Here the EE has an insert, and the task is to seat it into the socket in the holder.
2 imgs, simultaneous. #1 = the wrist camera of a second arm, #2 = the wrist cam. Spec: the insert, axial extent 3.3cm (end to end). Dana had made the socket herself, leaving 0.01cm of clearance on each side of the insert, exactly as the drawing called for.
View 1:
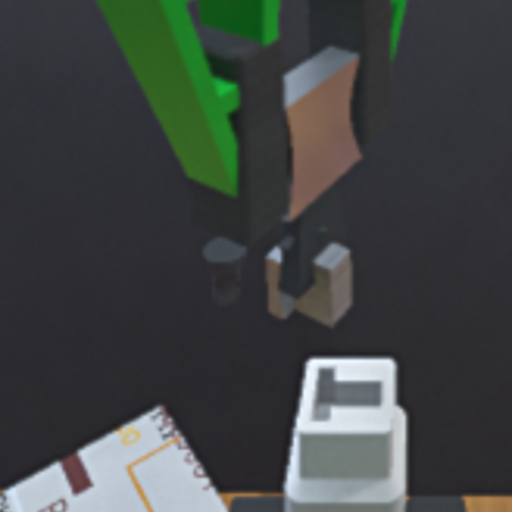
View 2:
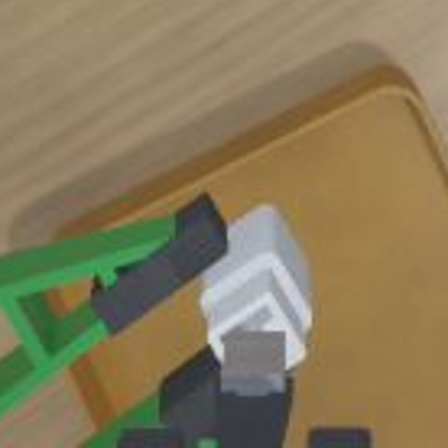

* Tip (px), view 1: (315, 304)
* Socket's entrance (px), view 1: (348, 393)
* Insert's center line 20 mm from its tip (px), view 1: (311, 166)
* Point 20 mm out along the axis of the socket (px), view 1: (346, 247)
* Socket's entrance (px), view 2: (256, 344)
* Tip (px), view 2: (256, 359)
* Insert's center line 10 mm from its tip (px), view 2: (251, 417)
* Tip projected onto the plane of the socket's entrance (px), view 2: (256, 311)
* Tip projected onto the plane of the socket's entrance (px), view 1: (316, 378)
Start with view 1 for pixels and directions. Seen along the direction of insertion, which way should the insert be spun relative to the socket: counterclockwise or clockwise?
It should be spun counterclockwise.
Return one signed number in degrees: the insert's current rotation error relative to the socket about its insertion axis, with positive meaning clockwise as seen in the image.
30.8
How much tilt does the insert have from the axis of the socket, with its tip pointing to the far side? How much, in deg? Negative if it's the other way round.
4.7
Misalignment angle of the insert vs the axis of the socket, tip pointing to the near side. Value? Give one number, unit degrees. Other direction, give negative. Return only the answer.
-4.7
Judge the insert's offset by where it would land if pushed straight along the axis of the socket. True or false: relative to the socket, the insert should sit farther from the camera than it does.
False
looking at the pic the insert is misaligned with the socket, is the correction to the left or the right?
to the right
